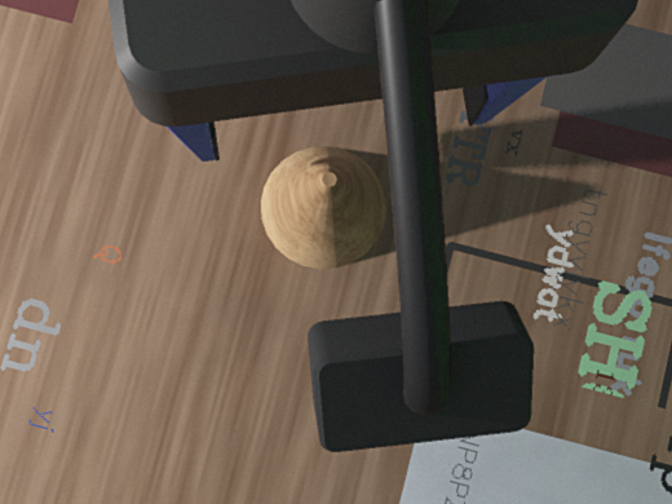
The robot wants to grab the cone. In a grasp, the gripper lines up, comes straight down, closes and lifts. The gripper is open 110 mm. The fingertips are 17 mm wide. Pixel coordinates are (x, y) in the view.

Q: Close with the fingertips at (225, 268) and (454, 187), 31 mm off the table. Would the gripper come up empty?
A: Yes.
